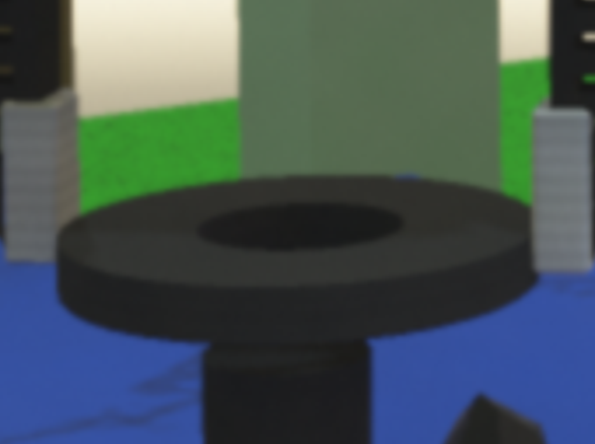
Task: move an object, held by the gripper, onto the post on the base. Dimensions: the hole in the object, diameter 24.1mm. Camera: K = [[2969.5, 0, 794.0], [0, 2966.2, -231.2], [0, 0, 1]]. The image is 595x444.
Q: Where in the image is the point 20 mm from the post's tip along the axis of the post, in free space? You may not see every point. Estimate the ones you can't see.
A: [284, 182]

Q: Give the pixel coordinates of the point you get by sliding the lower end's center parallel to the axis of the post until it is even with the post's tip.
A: [302, 350]

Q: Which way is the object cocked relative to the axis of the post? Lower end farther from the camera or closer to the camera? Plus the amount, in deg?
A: 0°

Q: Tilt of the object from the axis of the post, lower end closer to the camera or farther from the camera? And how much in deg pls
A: 0°

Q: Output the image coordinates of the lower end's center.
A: [301, 281]

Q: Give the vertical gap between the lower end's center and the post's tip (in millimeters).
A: 8.1 mm

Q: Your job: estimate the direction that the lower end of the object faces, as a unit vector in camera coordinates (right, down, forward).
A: [0.00, 1.00, 0.08]

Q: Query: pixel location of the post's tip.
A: [286, 351]

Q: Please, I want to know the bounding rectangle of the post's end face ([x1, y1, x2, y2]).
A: [200, 329, 371, 375]
